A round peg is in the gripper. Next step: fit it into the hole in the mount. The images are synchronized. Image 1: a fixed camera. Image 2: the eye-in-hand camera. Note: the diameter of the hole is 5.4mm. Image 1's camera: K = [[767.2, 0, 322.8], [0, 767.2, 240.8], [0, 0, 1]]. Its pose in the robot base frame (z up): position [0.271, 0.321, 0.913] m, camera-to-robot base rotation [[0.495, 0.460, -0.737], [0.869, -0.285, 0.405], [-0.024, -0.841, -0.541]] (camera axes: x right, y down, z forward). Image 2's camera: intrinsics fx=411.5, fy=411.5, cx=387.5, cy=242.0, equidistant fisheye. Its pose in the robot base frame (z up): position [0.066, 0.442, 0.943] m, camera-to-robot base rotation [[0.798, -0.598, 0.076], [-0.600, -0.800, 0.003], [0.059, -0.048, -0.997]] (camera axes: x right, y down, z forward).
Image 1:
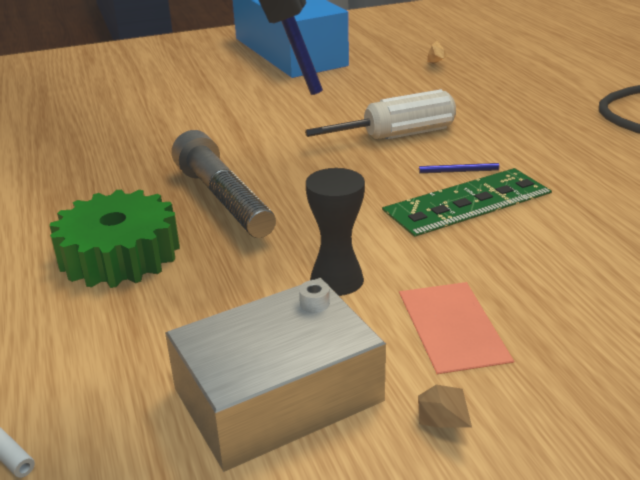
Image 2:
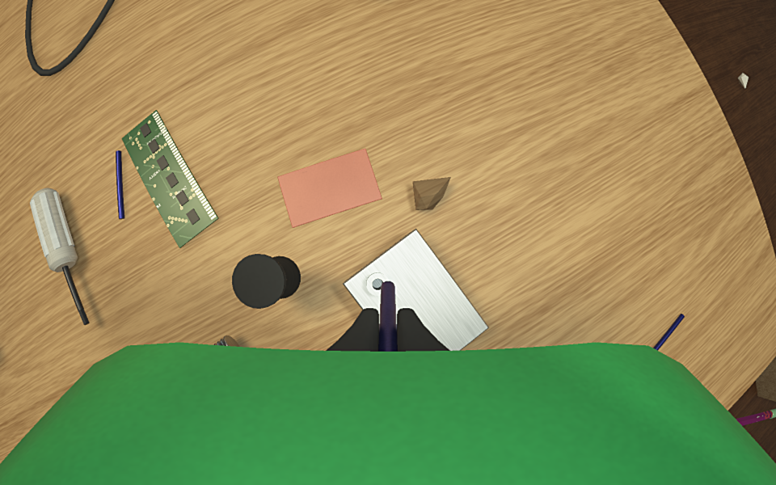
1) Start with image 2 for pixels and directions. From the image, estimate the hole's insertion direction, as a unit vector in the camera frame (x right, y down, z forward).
[-0.06, 0.05, 1.00]

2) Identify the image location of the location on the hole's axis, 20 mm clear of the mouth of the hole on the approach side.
(379, 286)

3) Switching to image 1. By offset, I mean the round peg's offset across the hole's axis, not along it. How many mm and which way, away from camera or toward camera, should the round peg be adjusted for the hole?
0.8 mm away from the camera.

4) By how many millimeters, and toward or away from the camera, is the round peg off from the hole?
0.8 mm toward the camera.

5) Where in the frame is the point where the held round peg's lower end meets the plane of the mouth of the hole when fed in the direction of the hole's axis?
(322, 289)

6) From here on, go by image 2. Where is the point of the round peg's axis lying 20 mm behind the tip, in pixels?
(388, 318)

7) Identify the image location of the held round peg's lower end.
(388, 287)

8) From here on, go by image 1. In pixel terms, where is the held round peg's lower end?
(316, 92)

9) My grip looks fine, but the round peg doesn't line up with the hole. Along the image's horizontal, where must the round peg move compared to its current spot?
To the left of it.

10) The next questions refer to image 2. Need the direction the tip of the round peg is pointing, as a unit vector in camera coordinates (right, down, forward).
[0.00, -0.30, 0.95]

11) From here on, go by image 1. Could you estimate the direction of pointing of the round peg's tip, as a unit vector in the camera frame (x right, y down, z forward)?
[0.36, 0.83, 0.42]

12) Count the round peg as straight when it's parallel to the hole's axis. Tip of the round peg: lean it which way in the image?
Left

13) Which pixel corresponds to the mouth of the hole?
(314, 288)

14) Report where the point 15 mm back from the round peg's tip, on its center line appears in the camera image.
(299, 48)

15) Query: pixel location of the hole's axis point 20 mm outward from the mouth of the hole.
(312, 244)

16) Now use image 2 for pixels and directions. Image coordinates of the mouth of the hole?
(377, 284)

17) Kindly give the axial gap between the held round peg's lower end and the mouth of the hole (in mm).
78.2 mm

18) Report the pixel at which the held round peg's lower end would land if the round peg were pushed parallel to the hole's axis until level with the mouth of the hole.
(378, 277)

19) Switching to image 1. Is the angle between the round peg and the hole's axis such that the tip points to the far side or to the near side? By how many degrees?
near side, 7°

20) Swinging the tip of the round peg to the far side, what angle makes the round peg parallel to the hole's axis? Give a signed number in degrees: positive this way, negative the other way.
7

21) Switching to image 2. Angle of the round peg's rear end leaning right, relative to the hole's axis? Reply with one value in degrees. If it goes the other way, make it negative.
-3

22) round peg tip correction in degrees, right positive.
-3

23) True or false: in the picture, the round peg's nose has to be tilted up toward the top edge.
False

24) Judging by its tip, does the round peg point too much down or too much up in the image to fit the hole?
up
